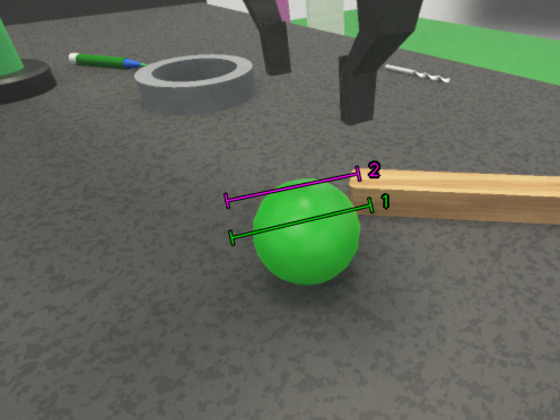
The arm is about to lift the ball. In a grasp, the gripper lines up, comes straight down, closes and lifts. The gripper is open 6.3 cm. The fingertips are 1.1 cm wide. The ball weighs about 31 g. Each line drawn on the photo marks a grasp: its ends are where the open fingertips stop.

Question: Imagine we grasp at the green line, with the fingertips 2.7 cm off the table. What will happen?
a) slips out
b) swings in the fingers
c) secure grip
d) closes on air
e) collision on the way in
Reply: c
